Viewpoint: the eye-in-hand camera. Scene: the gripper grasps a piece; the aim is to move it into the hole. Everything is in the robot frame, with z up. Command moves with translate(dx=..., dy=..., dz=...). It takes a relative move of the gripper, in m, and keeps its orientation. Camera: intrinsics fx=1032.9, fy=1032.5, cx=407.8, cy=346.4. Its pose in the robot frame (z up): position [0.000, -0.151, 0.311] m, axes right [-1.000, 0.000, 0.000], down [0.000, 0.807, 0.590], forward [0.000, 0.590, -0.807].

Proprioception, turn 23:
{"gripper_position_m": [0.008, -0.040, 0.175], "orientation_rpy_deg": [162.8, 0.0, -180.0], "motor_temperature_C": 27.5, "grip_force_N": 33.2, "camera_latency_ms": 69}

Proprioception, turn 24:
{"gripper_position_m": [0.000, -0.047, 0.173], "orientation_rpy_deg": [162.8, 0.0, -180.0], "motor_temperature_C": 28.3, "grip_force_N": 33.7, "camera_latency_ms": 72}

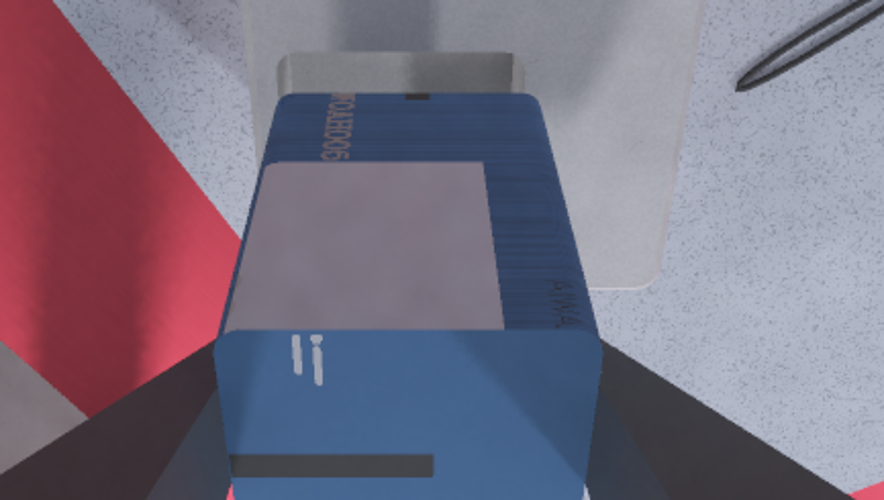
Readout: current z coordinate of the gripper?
0.173 m

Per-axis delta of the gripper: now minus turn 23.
[-0.008, -0.007, -0.002]
